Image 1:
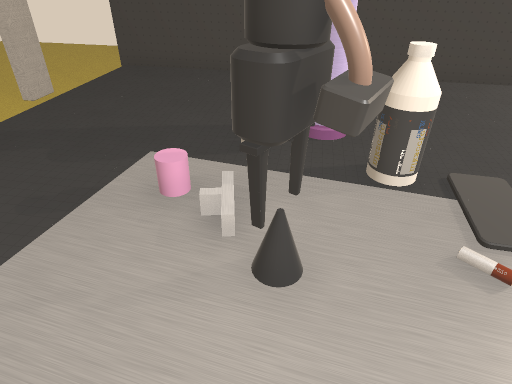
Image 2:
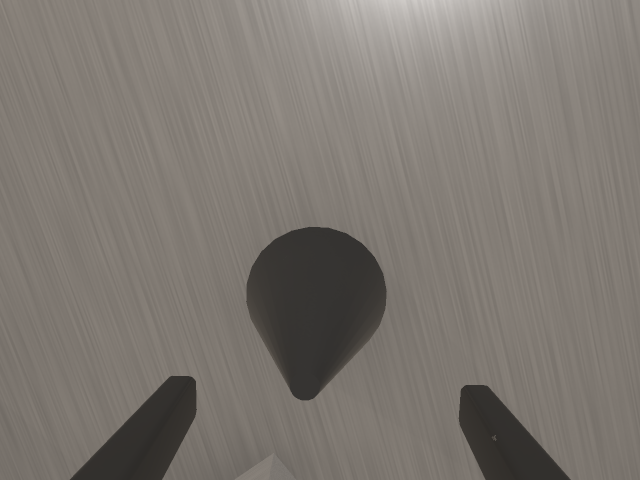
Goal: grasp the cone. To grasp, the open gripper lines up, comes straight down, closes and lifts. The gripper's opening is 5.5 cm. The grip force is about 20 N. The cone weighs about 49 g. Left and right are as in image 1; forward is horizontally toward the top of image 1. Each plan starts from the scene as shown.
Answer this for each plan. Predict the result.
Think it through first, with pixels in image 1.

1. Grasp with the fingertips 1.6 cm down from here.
Open fingertips: [259, 239] and [291, 208]
Their height above the table: 5.8 cm
Way in: clear.
The fingers overlap it by 1.1 cm from their tips.
Width at the pads: 1.3 cm
Once gripped, the pads press on it about 20° from head-on.
Weight: about 49 g
Center of mass: [277, 252], 0.0 cm horizontally from the middle of where it's gripped
The pads can hold that.
Answer: It's held firmly, and lifts cleanly.

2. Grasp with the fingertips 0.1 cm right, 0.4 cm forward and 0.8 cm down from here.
Open fingertips: [260, 229] and [292, 199]
Their height above the table: 6.6 cm
Way in: clear.
The fingers overlap it by 0.3 cm from their tips.
Width at the pads: 0.8 cm
Once gripped, the pads press on it about 20° from head-on.
Weight: about 49 g
Center of mass: [277, 252], 0.1 cm horizontally from the middle of where it's gripped
The pads can hold that.
Answer: It's held firmly, and lifts cleanly.

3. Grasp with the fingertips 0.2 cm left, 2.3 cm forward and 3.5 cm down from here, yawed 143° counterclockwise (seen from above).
Open fingertips: [246, 229] and [298, 218]
Their height above the table: 4.0 cm
Way in: clear.
Between the pads: nothing. They close 0.2 cm to the side of it.
Answer: The fingers miss it, and close on air.

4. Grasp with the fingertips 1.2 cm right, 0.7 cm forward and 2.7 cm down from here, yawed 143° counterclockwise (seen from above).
Open fingertips: [260, 233] and [315, 222]
Their height above the table: 4.7 cm
Way in: clear.
The fingers overlap it by 2.2 cm from their tips.
Width at the pads: 2.0 cm
Once gripped, the pads press on it about 20° from head-on.
Weight: about 49 g
Center of mass: [277, 252], 0.1 cm horizontally from the middle of where it's gripped
The pads can hold that.
Answer: It's held firmly, and lifts cleanly.

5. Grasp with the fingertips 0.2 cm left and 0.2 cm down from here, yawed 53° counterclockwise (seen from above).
Open fingertips: [263, 193] and [287, 228]
Their height above the table: 7.2 cm
Way in: clear.
Between the pads: nothing. They close 0.3 cm short of it.
Answer: The fingers miss it, and close on air.

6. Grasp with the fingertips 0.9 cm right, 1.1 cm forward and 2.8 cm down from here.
Open fingertips: [269, 242] and [298, 212]
Their height above the table: 4.6 cm
Way in: clear.
The fingers overlap it by 2.3 cm from their tips.
Width at the pads: 2.0 cm
Once gripped, the pads press on it about 20° from head-on.
Weight: about 49 g
Center of mass: [277, 252], 0.1 cm horizontally from the middle of where it's gripped
The pads can hold that.
Answer: It's held firmly, and lifts cleanly.

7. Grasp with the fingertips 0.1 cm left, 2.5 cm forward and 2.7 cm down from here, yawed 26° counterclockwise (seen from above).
Open fingertips: [270, 234] and [275, 200]
Their height above the table: 4.7 cm
Way in: a finger hits the cone at [275, 227].
Answer: A finger hits the cone on the way in.

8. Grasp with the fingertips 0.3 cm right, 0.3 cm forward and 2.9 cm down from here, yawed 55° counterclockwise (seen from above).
Open fingertips: [267, 215] and [292, 251]
Their height above the table: 4.5 cm
Way in: clear.
The fingers overlap it by 2.4 cm from their tips.
Width at the pads: 2.1 cm
Once gripped, the pads press on it about 20° from head-on.
Weight: about 49 g
Center of mass: [277, 252], 0.0 cm horizontally from the middle of where it's gripped
The pads can hold that.
Answer: It's held firmly, and lifts cleanly.
